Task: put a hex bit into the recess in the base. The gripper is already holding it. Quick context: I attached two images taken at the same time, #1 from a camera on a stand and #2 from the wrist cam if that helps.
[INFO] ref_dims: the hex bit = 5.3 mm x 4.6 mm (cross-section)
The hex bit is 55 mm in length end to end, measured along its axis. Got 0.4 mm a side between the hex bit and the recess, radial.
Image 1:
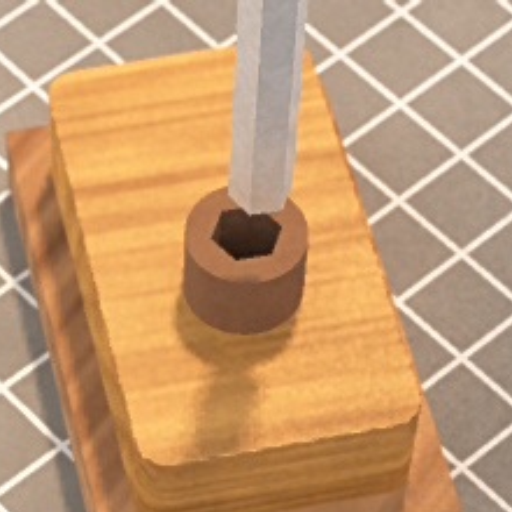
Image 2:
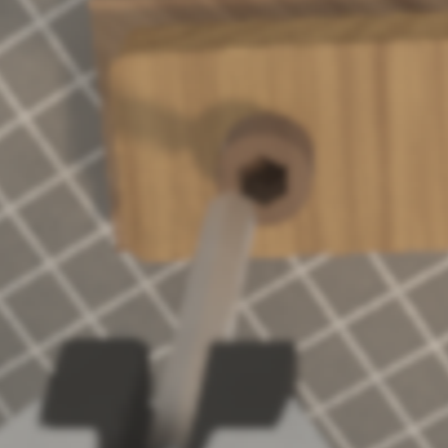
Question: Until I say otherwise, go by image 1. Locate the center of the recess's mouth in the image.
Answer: [246, 232]

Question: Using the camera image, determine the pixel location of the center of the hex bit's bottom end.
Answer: [259, 193]

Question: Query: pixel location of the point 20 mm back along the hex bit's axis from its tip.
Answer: [271, 25]

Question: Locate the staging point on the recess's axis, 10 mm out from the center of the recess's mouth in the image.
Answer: [251, 157]

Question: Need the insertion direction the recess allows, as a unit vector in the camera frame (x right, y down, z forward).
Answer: [0.01, 0.51, 0.86]

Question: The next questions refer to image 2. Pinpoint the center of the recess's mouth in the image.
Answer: [263, 180]

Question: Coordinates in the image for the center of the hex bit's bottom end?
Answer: [231, 213]

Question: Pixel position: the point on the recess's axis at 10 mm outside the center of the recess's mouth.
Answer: [256, 215]

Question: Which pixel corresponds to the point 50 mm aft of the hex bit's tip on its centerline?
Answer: [179, 443]

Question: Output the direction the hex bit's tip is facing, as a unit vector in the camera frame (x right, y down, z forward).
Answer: [0.00, -0.39, 0.92]

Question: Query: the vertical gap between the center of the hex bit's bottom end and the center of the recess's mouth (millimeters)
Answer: 8.6 mm

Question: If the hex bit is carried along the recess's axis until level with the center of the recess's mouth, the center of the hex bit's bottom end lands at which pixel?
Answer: [238, 183]

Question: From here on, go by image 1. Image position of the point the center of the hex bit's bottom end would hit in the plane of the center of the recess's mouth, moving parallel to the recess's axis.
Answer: [255, 257]

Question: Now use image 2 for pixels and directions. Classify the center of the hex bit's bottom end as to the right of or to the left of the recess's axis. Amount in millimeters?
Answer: left, 2.5 mm

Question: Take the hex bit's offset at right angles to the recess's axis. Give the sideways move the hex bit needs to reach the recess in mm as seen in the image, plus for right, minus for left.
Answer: +2.5 mm

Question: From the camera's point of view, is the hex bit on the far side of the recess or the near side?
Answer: The far side
